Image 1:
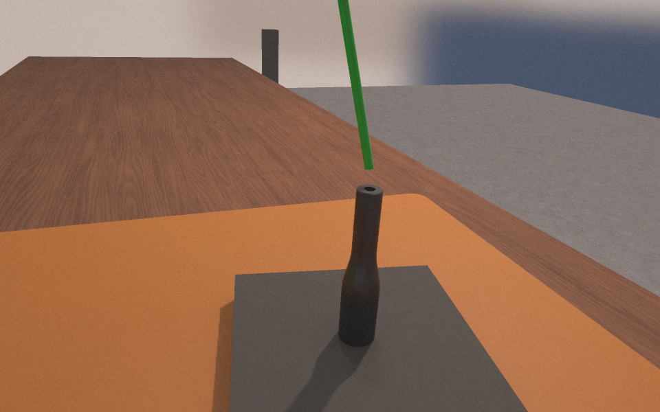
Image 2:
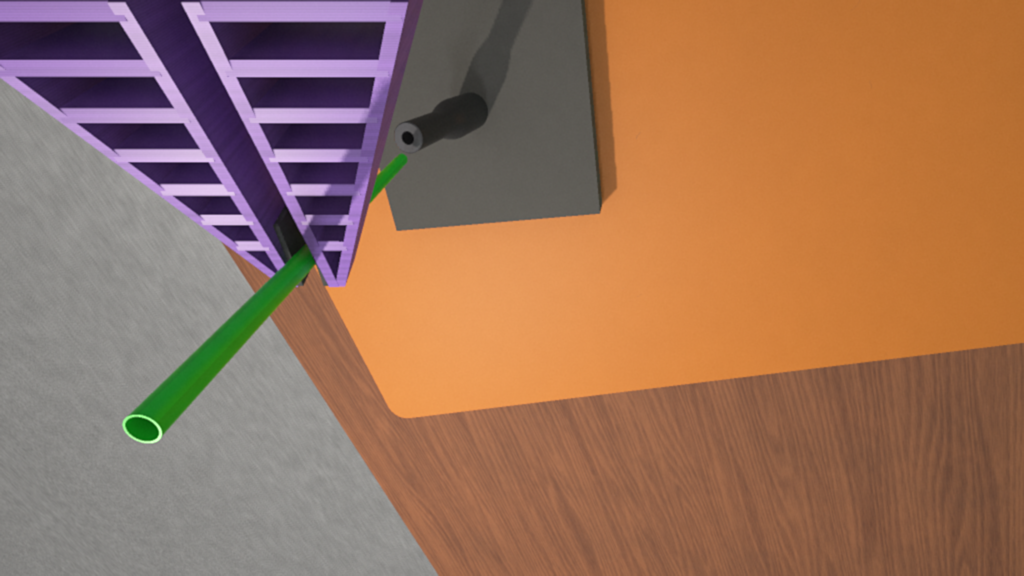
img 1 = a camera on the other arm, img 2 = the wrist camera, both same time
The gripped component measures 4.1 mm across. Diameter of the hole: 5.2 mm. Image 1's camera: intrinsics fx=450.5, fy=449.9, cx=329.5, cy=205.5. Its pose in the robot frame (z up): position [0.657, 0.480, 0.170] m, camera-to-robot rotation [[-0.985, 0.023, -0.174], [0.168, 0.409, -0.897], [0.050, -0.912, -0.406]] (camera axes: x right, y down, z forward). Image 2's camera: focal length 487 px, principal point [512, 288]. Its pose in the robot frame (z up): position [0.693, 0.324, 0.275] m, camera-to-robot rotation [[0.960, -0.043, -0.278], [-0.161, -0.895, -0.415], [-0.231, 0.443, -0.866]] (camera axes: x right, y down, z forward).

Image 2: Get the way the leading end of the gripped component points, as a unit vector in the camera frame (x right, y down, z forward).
[0.00, -0.45, 0.89]
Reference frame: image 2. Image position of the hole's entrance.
[407, 138]
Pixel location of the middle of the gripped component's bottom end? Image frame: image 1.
[369, 168]
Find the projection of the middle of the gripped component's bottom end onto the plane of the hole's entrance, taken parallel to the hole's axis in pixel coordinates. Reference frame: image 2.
[410, 155]
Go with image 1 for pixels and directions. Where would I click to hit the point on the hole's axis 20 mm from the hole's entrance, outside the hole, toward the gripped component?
[374, 144]
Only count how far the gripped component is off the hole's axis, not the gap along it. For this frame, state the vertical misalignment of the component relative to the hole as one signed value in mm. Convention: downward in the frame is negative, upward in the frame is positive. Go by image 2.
-6.0 mm
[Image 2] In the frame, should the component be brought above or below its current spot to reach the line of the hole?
Above
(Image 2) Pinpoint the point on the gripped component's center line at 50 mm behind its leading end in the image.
[366, 196]
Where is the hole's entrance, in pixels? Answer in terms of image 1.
[369, 188]
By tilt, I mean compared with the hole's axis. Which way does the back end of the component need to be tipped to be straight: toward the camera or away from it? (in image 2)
The back end needs to be tipped away from the camera.
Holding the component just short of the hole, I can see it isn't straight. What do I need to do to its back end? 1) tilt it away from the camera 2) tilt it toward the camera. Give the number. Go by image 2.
1
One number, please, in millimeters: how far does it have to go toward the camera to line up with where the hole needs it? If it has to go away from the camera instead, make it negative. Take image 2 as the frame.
+2.3 mm
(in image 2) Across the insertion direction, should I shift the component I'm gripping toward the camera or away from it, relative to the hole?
I should shift it toward the camera.
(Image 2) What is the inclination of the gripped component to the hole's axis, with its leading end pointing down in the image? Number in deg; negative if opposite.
-5
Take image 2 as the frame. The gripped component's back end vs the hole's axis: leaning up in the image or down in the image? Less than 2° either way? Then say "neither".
down
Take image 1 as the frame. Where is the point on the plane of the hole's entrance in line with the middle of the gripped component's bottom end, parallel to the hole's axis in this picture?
[367, 183]
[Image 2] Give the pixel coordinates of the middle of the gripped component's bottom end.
[402, 159]
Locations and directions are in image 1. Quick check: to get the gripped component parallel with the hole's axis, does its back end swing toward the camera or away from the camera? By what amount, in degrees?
away, 2°
